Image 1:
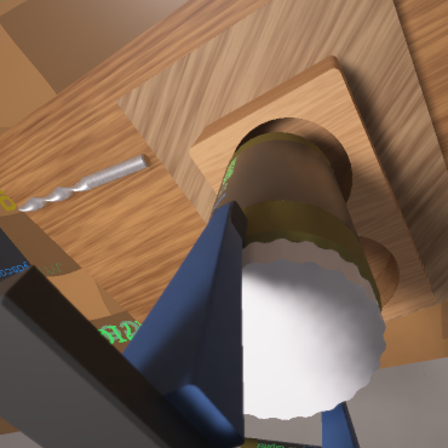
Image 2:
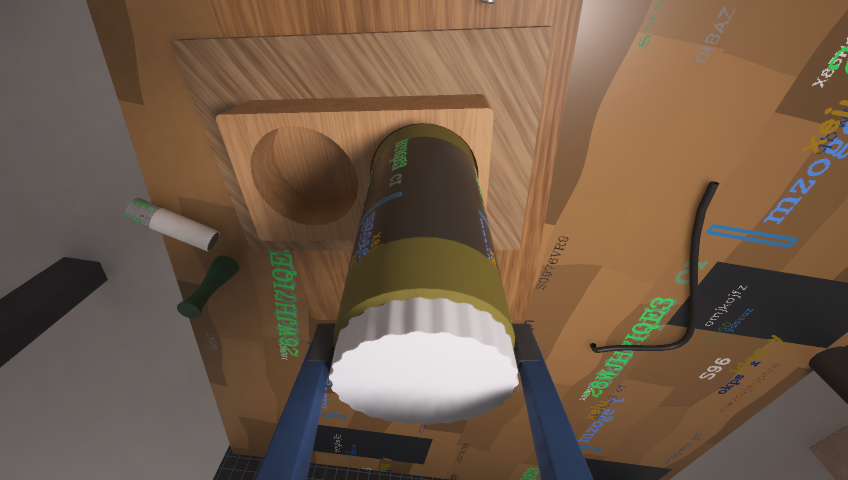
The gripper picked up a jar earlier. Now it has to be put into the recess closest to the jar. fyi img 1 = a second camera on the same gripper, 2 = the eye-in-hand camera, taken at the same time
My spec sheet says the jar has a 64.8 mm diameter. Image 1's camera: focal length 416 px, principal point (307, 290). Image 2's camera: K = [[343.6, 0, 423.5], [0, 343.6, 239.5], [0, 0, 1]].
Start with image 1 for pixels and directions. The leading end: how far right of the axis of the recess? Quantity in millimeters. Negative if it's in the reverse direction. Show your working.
Leading end at (280, 189), recess at (291, 181)
Gap along the axis ≈ 5.3 mm
Pushed straight in, it lands at (280, 185)
Its miss has a component of 9.7 px left
Scale that way ≈ 1.7 px/mm
Offset = 9.7 / 1.7 = 5.7 mm
Answer: -5.7

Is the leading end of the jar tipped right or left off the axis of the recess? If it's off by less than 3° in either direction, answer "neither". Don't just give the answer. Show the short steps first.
Leading end at (280, 189)
50 mm back along its center line: (280, 224)
If it were straight, that would be at (272, 232)
The difference has a component of 7.0 px right
At about 2.07 px/mm, that's 7.0 / 2.07 = 3.4 mm
Its rear end leans asin(3.4 / 50) = 4° that way, so its leading end points left
Answer: left

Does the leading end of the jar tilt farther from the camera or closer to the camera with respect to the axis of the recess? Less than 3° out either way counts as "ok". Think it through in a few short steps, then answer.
Leading end at (280, 189)
50 mm back along its center line: (280, 224)
If it were straight, that would be at (272, 232)
The difference has a component of 8.9 px closer to the camera
At about 1.81 px/mm, that's 8.9 / 1.81 = 4.9 mm
Its rear end leans asin(4.9 / 50) = 6° that way, so its leading end points farther from the camera
Answer: farther

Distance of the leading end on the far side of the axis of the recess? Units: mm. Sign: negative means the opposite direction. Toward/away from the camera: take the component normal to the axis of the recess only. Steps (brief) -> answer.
Image 1: leading end at (280, 189), recess at (291, 181)
Image 2: leading end at (424, 172), recess at (423, 178)
Let g be the gap along the axis, d the offset away from image 1's camera, and s the offset to the right in image 1
s ≈ -5.7 mm
In image 1 it looks 5.3 mm out along the axis: 0.4 g + 0.92 d + 0.03 s = 5.3
In image 2 it looks -4.0 mm out along the axis: 0.41 g - 0.45 d + 0.79 s = -4.0
Solving: g = 5.2 mm, d = 3.7 mm
Answer: 3.7

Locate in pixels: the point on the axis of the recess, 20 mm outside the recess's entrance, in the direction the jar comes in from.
(289, 196)

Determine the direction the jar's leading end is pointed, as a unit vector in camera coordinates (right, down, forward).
[-0.06, -0.54, 0.84]

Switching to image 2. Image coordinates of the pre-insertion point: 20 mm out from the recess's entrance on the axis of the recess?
(422, 191)

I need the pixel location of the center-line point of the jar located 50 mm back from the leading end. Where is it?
(424, 218)

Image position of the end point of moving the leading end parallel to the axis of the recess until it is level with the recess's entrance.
(424, 168)

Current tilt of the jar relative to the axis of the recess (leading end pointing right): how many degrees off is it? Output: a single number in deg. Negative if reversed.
-3

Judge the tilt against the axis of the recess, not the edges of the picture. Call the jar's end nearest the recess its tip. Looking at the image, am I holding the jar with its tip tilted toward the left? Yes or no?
Yes
